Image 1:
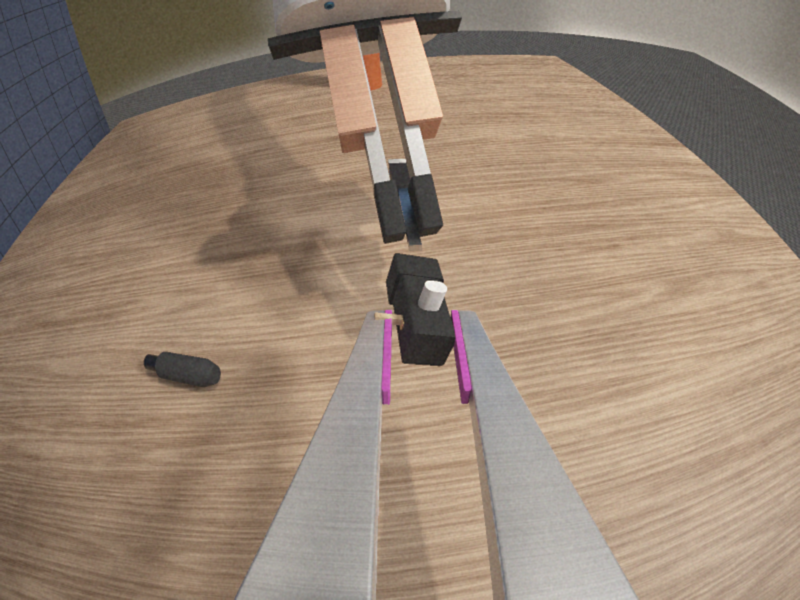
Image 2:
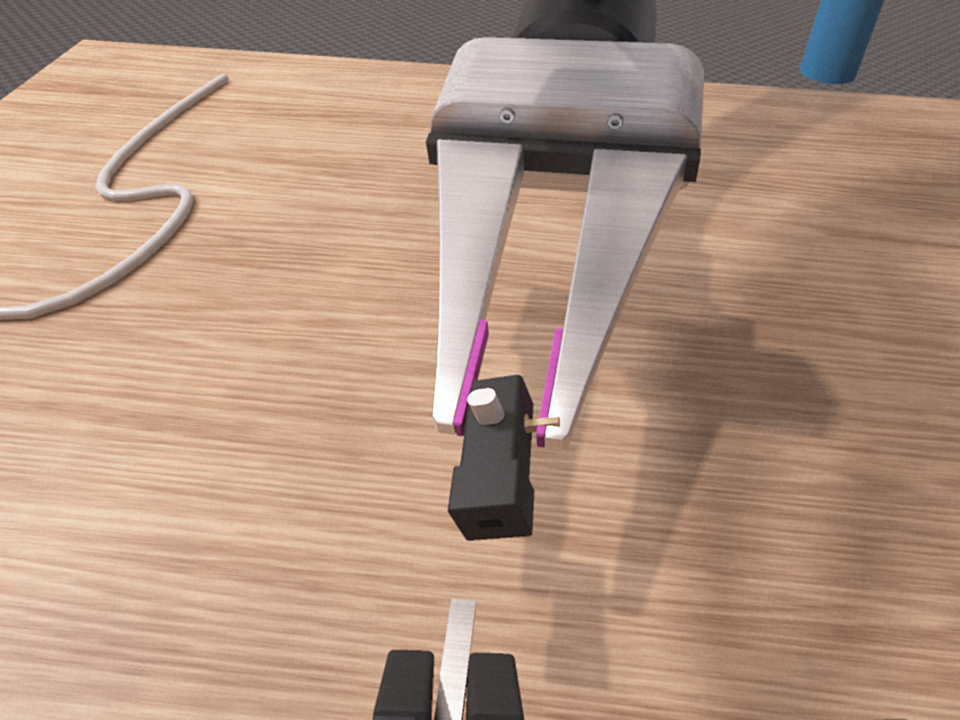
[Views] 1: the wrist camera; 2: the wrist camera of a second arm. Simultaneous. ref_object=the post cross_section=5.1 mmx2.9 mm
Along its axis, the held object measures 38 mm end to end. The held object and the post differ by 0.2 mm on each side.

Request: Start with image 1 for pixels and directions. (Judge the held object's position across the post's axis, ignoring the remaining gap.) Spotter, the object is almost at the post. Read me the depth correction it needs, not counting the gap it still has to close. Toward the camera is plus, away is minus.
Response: -2.6 mm

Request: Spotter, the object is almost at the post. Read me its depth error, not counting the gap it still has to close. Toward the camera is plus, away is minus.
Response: +2.6 mm

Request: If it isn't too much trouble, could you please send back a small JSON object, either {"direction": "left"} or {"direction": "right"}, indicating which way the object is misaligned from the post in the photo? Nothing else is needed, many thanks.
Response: {"direction": "left"}

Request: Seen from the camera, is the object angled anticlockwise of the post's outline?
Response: No

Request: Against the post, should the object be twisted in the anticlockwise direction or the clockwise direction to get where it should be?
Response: anticlockwise

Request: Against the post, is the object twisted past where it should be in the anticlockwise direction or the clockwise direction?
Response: clockwise

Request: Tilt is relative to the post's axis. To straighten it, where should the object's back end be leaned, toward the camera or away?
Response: It should be leaned toward the camera.

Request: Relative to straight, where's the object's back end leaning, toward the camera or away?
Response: It's leaning away from the camera.

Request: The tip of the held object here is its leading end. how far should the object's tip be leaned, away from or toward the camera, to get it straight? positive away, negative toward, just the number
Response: +2°

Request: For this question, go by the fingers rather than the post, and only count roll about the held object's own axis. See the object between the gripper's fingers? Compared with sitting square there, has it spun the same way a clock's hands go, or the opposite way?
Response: It has spun the same way as a clock's hands, by 15°.

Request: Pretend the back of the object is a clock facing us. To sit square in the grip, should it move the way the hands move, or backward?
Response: It should move backward, 15°.
